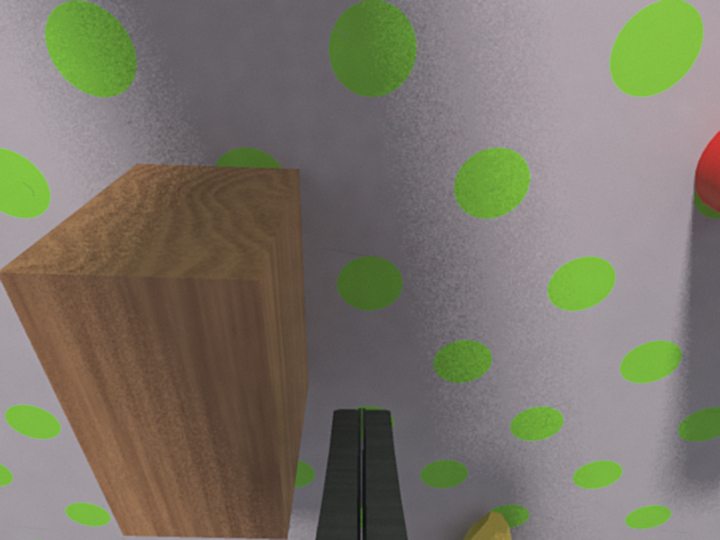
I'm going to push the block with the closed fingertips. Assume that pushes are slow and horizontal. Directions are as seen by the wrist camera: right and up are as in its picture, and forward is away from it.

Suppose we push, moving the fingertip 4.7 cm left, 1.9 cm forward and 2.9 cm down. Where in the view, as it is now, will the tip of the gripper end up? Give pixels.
[205, 492]

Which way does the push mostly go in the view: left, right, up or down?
left

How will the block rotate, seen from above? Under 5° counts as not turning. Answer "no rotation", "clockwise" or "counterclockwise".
clockwise

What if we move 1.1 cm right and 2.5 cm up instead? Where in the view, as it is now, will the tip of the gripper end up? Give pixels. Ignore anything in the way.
[406, 318]

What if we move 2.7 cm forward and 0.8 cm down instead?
[361, 413]

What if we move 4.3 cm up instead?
[361, 249]
